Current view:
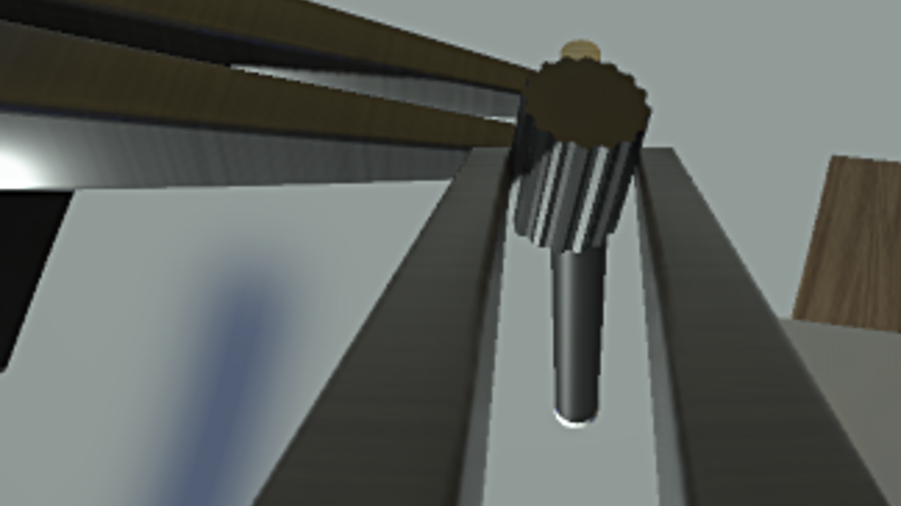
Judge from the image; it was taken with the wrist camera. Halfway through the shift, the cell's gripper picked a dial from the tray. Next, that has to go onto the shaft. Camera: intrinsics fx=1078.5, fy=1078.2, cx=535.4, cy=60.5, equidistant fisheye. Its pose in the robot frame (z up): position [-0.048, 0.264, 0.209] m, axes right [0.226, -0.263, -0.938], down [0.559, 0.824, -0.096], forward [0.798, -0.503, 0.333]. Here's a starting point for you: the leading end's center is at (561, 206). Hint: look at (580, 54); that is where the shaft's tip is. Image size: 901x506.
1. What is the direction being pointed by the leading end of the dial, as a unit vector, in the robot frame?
[0.91, 0.30, 0.28]

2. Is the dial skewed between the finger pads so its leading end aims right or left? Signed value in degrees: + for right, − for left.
-9

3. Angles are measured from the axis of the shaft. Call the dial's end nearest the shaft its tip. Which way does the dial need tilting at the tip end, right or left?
Right

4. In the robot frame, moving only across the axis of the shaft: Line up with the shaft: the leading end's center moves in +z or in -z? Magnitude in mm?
+z, 5.6 mm

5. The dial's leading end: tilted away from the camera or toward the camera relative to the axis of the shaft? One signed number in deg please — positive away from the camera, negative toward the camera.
-6

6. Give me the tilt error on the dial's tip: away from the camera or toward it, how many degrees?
Toward the camera, 6°

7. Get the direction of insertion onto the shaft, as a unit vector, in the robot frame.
[0.97, 0.17, 0.16]

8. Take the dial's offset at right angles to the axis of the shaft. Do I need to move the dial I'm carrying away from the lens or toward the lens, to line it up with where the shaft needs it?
I need to move it away from the lens.

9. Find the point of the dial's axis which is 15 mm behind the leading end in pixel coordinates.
(581, 123)

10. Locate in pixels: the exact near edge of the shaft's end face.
(580, 69)

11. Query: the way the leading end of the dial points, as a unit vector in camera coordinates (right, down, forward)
[-0.14, 0.73, 0.67]

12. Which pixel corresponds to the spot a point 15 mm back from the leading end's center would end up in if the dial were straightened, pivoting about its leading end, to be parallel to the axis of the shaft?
(560, 131)

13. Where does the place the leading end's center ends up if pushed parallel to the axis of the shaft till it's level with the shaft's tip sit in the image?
(561, 226)
